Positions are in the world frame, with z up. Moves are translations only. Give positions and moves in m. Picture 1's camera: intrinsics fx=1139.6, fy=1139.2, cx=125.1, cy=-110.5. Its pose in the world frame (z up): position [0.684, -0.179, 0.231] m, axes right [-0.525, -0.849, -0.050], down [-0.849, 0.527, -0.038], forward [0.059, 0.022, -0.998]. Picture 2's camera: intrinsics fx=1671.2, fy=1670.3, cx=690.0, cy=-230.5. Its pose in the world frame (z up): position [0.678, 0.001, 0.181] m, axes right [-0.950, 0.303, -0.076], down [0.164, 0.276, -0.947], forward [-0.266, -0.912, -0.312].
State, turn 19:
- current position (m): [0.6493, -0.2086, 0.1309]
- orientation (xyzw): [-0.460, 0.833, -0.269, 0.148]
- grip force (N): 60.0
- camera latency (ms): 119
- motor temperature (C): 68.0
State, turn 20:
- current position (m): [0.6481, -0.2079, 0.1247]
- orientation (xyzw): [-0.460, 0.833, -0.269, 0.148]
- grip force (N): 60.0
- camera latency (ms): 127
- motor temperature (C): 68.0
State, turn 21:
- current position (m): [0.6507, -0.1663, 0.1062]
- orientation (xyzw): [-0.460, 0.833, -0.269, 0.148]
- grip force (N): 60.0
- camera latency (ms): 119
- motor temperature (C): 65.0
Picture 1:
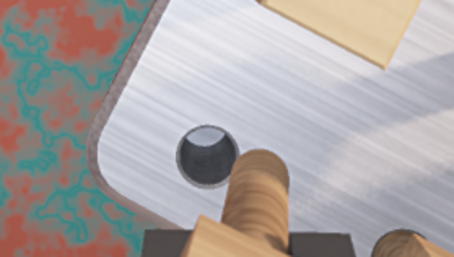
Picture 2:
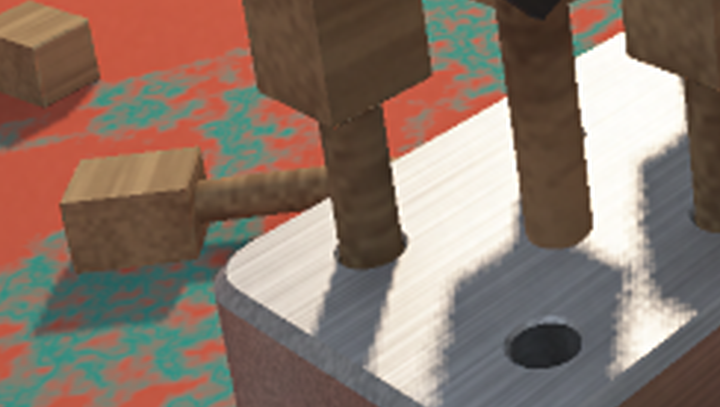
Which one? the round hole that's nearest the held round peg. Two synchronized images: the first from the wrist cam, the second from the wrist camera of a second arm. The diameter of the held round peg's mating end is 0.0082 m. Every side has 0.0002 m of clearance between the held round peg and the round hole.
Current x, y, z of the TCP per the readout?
[0.6507, -0.1663, 0.1062]
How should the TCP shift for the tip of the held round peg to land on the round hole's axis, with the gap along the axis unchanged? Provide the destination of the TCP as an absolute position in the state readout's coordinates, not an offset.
[0.6550, -0.1606, 0.1062]
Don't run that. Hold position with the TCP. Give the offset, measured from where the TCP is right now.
[0.0000, 0.0000, 0.0000]
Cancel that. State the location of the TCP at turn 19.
[0.6493, -0.2086, 0.1309]
